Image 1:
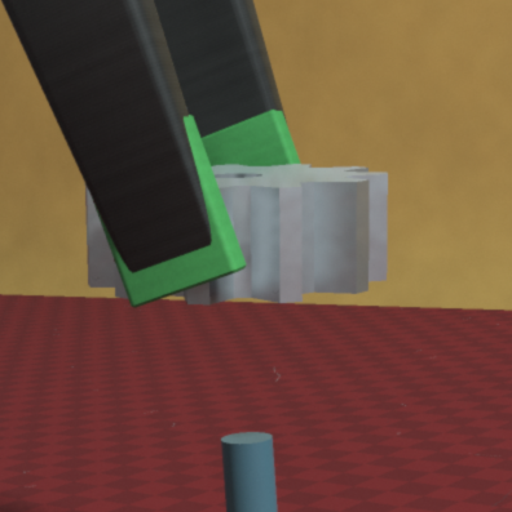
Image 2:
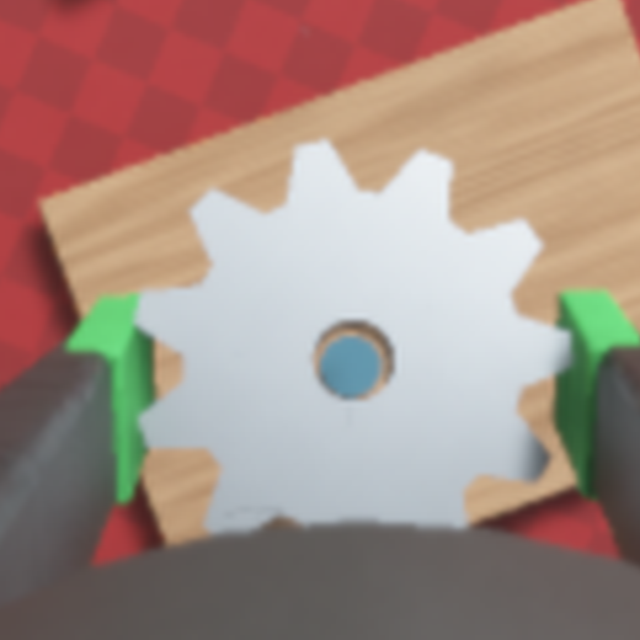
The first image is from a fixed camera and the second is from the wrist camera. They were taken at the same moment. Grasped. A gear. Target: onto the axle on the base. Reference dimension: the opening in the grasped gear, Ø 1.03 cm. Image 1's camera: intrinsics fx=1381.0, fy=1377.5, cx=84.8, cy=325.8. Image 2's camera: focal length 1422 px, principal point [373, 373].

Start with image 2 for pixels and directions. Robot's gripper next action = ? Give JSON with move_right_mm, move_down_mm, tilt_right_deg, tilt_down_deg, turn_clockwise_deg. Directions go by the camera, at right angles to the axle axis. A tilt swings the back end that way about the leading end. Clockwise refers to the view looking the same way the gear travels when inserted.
{"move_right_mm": 0.0, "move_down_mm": 0.1, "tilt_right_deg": -2, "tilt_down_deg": 4, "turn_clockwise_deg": 0}
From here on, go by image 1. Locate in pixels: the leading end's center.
[235, 279]
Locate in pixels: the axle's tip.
[246, 437]
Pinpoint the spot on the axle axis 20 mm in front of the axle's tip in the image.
[239, 334]
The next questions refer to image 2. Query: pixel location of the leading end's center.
[350, 368]
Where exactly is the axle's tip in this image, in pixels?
[350, 366]
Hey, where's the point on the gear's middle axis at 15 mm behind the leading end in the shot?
[353, 361]
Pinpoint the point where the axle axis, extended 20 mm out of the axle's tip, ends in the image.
[350, 368]
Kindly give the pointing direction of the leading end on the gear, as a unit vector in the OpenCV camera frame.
[-0.04, 0.05, 1.00]
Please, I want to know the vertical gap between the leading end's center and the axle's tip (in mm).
30.6 mm
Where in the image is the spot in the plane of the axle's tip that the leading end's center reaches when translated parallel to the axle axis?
[350, 365]
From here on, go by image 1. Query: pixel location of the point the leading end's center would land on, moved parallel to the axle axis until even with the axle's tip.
[247, 437]
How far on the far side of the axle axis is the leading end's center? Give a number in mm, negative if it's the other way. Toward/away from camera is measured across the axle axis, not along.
0.0
